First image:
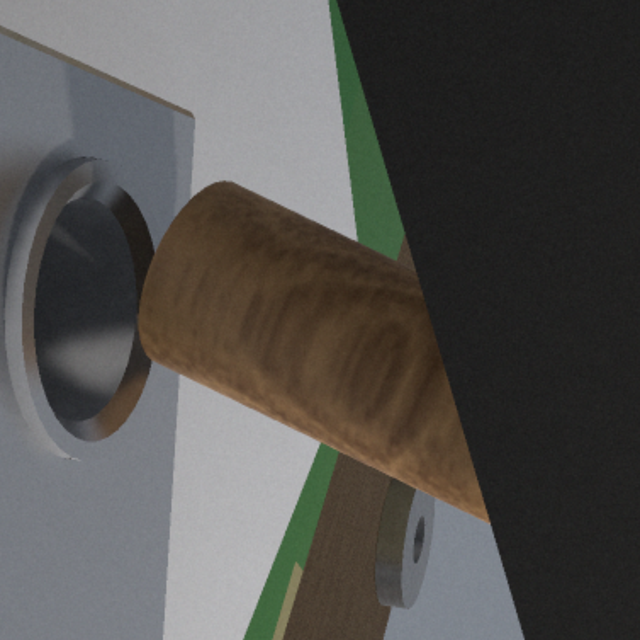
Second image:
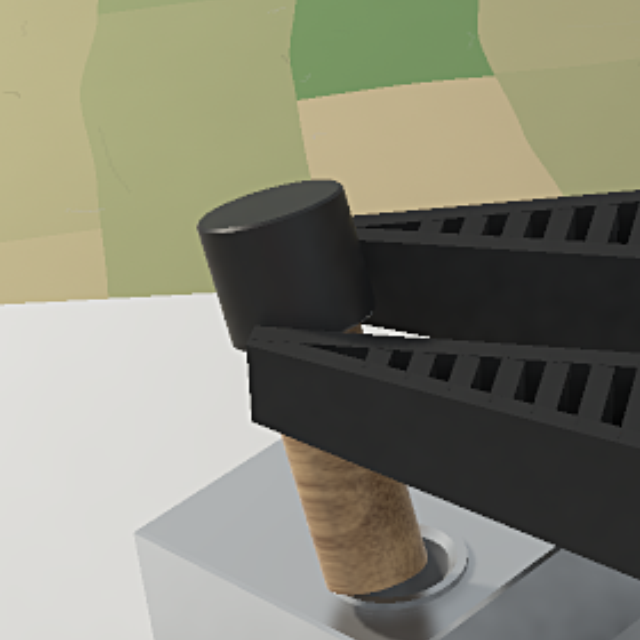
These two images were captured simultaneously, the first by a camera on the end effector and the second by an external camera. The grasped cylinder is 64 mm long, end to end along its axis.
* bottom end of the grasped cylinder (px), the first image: (198, 274)
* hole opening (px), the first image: (103, 314)
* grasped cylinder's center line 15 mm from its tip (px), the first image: (349, 347)
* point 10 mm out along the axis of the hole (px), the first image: (222, 332)
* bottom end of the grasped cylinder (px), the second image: (376, 571)
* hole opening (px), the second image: (395, 559)
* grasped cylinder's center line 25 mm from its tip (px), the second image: (335, 431)
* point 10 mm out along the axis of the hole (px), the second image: (389, 510)
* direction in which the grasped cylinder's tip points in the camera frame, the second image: [0.25, 0.91, 0.33]
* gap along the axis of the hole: 4.3 mm
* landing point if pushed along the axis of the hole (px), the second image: (379, 592)
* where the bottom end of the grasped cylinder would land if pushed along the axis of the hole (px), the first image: (150, 267)
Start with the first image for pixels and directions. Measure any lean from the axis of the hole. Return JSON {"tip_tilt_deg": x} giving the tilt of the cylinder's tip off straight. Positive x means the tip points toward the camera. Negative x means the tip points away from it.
{"tip_tilt_deg": -3.0}
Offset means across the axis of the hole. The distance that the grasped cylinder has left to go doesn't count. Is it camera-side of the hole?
No.
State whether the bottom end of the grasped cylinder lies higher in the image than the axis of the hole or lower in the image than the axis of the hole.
higher
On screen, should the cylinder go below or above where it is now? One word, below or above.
below
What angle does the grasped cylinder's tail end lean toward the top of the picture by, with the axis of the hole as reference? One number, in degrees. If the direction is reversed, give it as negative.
-17.0
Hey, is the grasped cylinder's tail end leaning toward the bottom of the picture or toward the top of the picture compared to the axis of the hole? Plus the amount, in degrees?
17.0° down
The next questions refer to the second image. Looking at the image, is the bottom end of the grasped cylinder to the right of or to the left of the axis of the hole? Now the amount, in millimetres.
3.3 mm left
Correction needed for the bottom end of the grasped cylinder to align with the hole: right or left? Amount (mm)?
3.3 mm right
